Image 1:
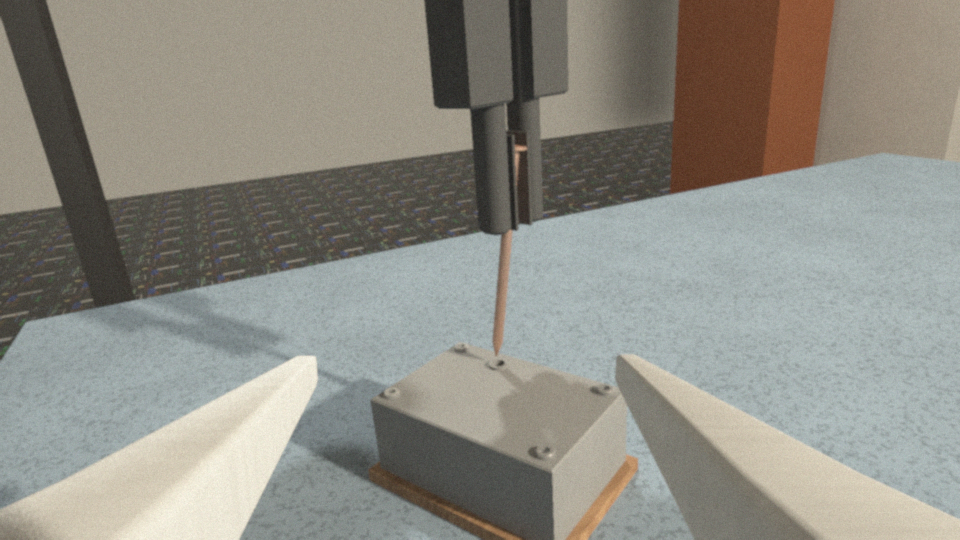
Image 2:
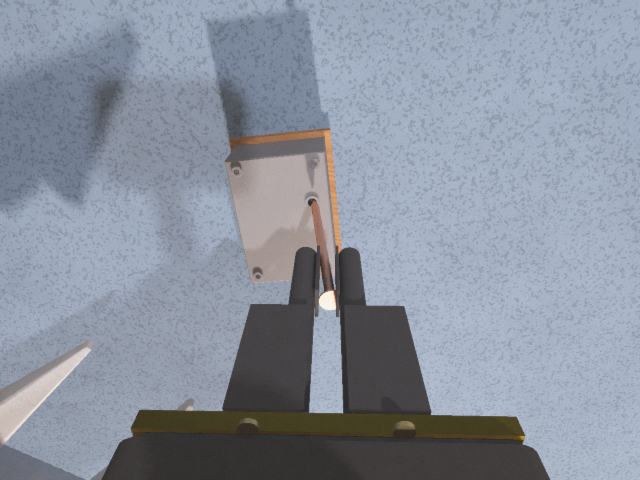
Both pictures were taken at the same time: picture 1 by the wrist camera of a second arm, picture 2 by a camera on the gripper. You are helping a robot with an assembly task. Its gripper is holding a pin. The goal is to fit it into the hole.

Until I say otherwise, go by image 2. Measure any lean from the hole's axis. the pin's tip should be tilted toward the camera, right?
no
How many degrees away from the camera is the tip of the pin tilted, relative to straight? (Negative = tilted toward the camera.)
-4.2°
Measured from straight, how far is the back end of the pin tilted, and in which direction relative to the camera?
4.2°, away from the camera
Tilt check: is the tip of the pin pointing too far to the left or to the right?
left
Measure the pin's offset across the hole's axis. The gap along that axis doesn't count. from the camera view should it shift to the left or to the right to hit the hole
to the left
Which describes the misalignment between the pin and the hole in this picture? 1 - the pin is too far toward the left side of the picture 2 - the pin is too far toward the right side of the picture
2
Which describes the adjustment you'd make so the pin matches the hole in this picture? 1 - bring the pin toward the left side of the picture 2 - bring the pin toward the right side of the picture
1
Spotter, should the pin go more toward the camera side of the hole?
No
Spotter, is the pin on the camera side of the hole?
Yes
